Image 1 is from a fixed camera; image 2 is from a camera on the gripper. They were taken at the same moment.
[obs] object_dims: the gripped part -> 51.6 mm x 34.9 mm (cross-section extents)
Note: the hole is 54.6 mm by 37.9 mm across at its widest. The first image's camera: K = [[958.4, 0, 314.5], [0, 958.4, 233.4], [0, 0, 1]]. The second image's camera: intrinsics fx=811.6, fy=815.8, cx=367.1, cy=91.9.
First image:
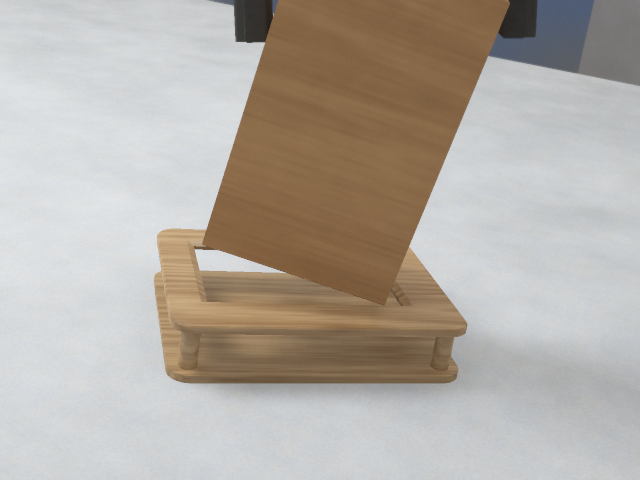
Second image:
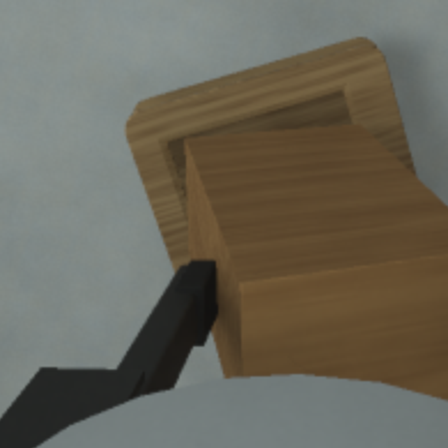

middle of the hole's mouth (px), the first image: (295, 271)
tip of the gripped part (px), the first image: (299, 249)
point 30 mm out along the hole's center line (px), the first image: (307, 173)
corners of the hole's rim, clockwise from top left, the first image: (194, 242), (368, 249), (404, 302), (207, 298)
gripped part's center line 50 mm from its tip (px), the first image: (358, 86)
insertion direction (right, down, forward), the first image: [-0.13, 0.92, 0.36]
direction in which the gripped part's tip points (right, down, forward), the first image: [-0.32, 0.86, 0.40]
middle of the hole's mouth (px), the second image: (273, 174)
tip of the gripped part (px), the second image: (275, 186)
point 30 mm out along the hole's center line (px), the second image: (276, 210)
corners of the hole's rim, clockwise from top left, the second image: (166, 143), (343, 90), (375, 204), (205, 256)
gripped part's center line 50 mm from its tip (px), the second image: (322, 264)
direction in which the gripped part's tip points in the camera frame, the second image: [-0.33, -0.26, 0.91]
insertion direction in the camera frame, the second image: [-0.13, -0.22, 0.97]
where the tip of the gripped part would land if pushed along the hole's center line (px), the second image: (275, 178)
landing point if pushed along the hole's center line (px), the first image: (296, 273)

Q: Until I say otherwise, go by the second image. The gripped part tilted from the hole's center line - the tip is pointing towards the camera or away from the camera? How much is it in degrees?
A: towards, 3°

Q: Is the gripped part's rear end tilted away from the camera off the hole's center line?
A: yes

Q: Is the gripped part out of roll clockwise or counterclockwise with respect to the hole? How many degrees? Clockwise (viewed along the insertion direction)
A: clockwise, 16°

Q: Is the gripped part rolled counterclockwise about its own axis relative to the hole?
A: no

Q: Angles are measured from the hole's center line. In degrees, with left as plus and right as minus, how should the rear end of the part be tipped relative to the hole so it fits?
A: +11°

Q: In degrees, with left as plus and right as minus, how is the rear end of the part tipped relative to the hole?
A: -11°

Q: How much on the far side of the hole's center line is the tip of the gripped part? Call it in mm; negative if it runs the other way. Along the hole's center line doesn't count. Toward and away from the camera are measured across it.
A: 1
